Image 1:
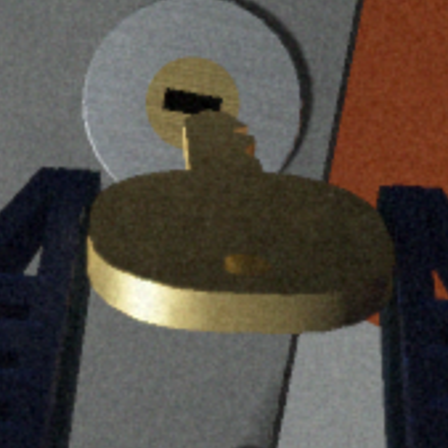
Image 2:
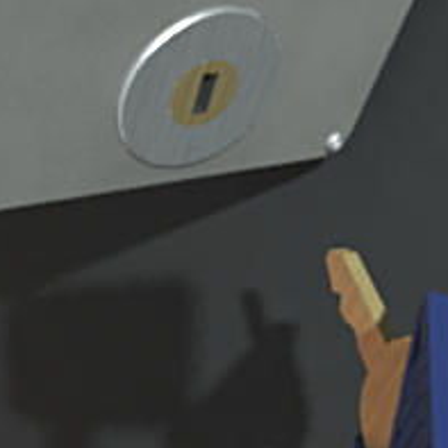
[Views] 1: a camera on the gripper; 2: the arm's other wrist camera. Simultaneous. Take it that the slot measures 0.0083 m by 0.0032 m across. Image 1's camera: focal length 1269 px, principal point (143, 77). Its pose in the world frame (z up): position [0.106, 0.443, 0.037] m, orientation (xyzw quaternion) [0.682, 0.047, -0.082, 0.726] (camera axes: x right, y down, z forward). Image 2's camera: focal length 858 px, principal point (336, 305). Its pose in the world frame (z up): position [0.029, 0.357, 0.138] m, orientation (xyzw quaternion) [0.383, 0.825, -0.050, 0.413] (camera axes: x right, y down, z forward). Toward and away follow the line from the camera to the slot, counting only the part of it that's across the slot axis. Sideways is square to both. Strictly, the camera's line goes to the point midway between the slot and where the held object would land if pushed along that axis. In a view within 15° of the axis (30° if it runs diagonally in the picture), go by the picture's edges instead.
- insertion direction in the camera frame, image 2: [-0.59, -0.70, 0.40]
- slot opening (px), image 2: (204, 93)
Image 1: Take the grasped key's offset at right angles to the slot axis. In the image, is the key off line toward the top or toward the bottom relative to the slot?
Toward the top
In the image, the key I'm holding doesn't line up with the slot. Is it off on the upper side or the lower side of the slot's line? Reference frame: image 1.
upper
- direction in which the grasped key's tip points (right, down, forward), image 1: [-0.01, -0.30, 0.95]
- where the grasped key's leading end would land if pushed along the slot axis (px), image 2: (207, 107)
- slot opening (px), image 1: (192, 103)
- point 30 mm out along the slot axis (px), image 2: (307, 210)
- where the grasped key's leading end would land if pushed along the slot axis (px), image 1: (214, 97)
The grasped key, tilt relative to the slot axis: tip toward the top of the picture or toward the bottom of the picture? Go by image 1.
up
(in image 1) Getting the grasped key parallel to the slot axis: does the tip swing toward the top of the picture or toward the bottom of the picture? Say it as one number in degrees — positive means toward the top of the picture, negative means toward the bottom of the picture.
-14
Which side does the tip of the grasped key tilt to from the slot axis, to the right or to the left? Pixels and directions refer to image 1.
left
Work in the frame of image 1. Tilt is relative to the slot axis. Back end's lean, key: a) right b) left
a
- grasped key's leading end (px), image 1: (215, 120)
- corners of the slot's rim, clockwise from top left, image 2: (203, 73), (219, 72), (205, 113), (190, 114)
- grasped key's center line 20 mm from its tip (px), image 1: (227, 187)
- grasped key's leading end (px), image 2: (334, 253)
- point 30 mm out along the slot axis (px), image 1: (188, 123)
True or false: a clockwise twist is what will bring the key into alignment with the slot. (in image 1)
True
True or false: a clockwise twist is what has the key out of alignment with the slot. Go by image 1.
False
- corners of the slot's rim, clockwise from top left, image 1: (165, 87), (222, 98), (218, 120), (161, 109)
